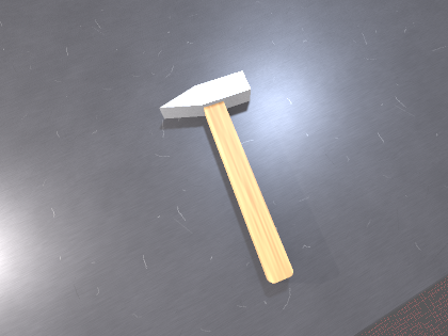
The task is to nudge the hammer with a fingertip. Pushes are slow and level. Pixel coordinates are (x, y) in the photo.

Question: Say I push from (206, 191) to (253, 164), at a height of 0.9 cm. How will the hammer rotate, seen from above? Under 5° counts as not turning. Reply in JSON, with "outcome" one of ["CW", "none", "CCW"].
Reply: {"outcome": "CCW"}

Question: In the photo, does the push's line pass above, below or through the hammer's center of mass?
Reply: Below it

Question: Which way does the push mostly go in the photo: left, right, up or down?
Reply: right
